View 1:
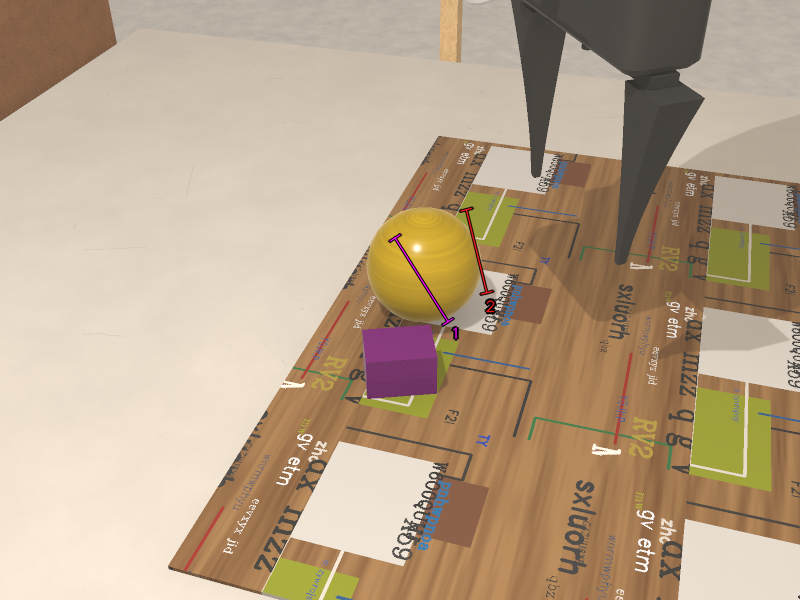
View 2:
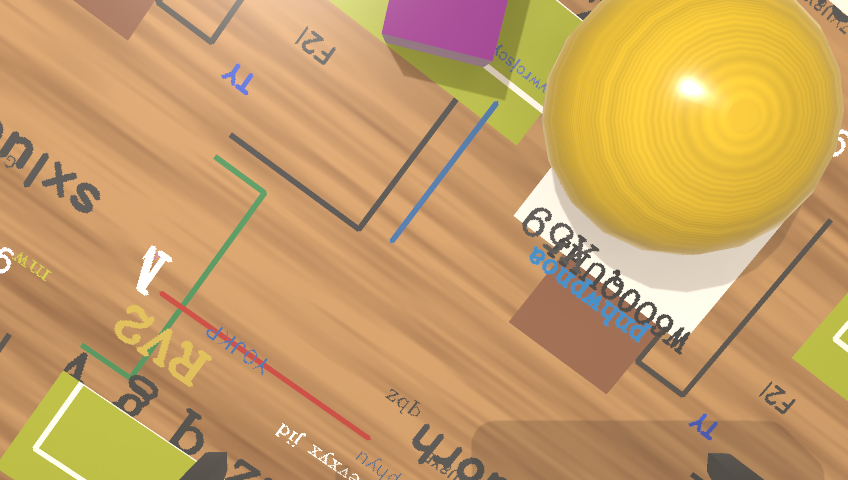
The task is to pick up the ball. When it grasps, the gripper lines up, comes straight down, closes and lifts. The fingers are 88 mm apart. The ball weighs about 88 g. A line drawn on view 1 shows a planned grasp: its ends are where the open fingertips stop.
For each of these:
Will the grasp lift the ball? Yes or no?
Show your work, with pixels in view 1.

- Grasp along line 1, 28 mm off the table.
Open fingertips: [395, 238] and [447, 321]
Way in: clear.
The fingers overlap it by 37 mm from their tips.
Width at the pads: 64 mm
Once gripped, the pads press on it about 10° from head-on.
Weight: about 88 g
Center of mass: [423, 264], 5 mm horizontally from the middle of where it's gripped
The pads can hold that.
Answer: Yes
